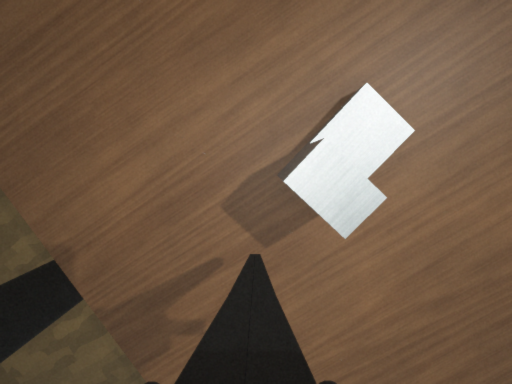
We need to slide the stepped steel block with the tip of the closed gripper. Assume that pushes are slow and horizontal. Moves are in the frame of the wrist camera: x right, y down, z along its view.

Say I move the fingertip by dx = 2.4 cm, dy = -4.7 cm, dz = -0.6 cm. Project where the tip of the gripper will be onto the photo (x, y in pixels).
(296, 179)

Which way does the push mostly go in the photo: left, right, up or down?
up

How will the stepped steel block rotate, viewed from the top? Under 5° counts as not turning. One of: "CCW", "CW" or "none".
CW

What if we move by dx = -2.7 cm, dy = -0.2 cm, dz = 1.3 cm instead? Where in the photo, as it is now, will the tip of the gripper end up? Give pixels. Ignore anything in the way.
(214, 250)

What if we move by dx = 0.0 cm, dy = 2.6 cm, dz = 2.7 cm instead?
(255, 284)

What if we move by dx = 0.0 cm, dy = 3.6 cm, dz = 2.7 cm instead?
(255, 298)

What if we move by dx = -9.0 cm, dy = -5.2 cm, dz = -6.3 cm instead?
(3, 158)

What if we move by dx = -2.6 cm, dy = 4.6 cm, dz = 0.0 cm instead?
(211, 333)

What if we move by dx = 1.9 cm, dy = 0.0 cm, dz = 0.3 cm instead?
(285, 256)

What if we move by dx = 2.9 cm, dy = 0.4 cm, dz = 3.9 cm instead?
(294, 249)
